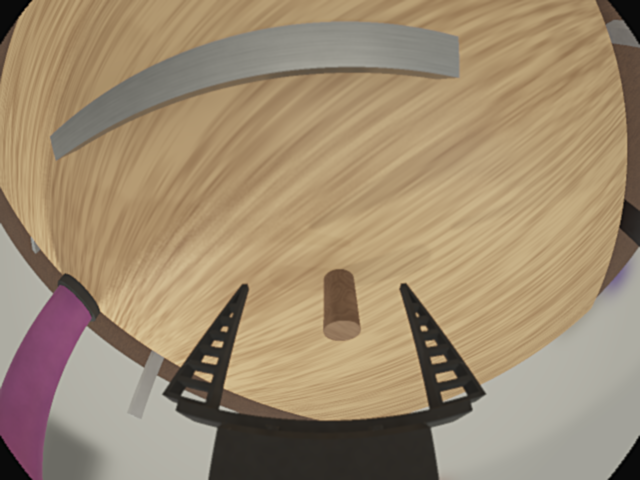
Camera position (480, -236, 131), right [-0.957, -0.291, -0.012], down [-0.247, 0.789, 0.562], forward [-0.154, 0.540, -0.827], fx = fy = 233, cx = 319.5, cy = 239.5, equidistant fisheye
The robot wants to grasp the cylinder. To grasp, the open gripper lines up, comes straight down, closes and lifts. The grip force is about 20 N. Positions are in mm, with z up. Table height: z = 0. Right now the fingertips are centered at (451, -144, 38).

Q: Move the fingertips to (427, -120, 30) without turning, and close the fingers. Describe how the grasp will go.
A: It's held firmly, and lifts cleanly.

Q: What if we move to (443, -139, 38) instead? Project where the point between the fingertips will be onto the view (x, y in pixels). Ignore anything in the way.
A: (334, 296)

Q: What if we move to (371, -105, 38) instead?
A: (404, 338)
